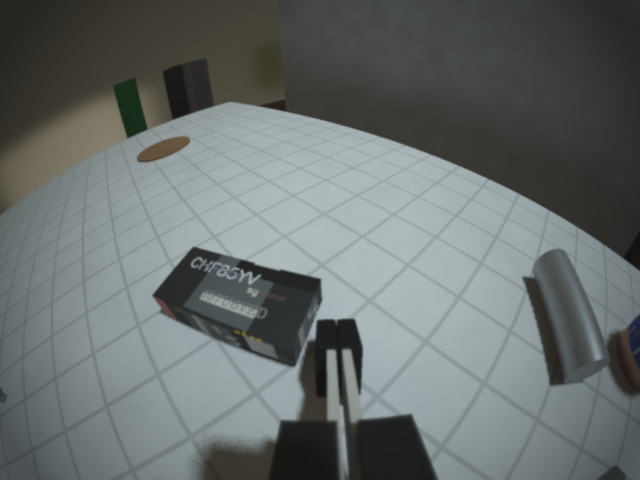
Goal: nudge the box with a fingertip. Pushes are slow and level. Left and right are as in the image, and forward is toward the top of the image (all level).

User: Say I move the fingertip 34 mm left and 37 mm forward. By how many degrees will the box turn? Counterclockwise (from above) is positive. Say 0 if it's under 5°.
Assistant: 20
